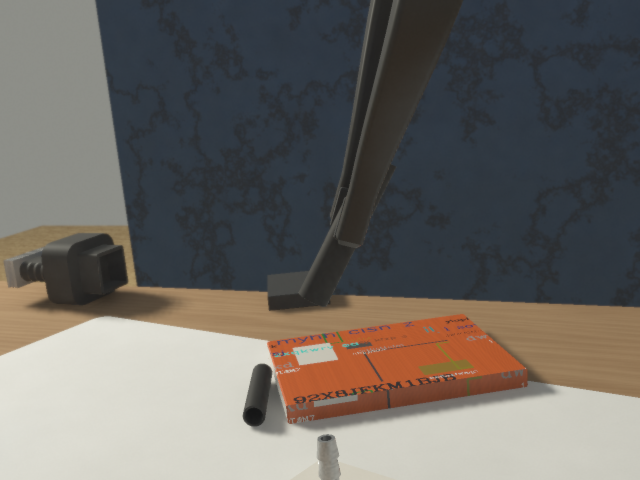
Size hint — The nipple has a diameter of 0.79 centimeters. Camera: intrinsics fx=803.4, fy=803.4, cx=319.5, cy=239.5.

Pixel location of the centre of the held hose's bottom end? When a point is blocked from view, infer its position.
[312, 299]

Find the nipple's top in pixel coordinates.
[326, 438]

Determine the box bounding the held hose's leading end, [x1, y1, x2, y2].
[298, 292, 326, 307]

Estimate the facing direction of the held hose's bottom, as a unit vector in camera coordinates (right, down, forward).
[-0.44, 0.89, 0.13]

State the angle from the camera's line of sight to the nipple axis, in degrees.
63°

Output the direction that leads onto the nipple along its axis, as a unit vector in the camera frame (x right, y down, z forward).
[0.09, 0.97, 0.22]

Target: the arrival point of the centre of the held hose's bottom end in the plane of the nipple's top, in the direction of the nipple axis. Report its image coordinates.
[324, 432]

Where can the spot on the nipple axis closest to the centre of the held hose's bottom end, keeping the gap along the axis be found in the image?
[313, 303]

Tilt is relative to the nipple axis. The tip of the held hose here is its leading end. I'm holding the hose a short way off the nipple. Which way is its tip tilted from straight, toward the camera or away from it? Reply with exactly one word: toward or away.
toward

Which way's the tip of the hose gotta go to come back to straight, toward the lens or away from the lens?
Away

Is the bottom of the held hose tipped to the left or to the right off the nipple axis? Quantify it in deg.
left, 31°

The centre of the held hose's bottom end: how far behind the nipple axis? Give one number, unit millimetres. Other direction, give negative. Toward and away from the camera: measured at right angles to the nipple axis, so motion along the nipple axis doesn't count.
4.5
